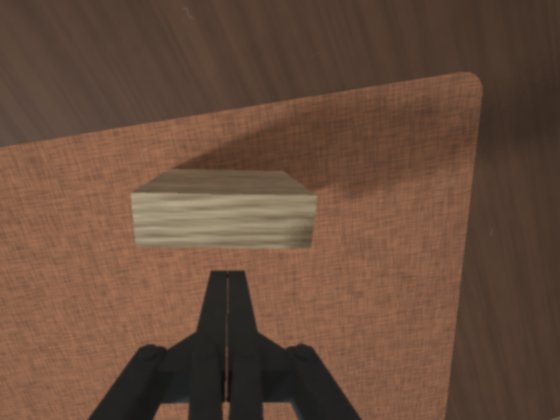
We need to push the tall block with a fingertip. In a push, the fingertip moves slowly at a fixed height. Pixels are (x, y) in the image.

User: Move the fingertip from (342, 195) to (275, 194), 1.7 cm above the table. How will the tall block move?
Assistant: It slides along with almost no turn.
